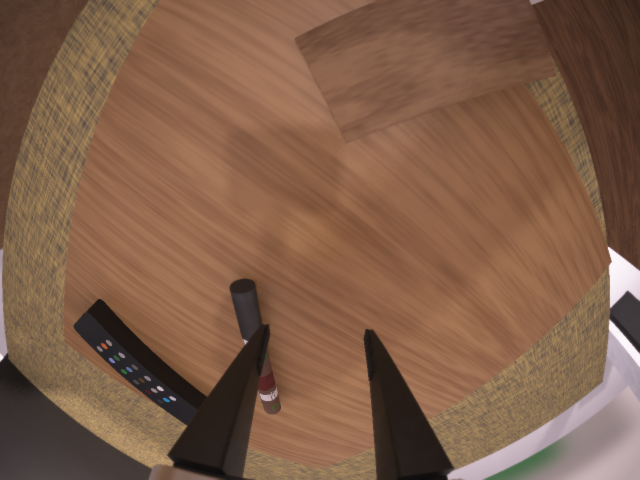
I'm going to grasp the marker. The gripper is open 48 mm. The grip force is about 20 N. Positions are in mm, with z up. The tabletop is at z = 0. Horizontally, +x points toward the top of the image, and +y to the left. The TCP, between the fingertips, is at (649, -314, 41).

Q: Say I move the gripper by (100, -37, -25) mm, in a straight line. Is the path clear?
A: Yes

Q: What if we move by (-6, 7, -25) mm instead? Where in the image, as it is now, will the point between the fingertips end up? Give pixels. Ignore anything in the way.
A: (306, 310)

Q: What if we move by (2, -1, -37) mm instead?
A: (320, 286)

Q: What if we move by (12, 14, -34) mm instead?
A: (294, 275)

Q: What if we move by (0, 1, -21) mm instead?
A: (316, 306)

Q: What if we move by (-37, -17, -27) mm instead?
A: (345, 343)

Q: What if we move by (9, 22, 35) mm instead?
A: (260, 373)

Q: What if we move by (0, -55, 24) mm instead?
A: (434, 363)
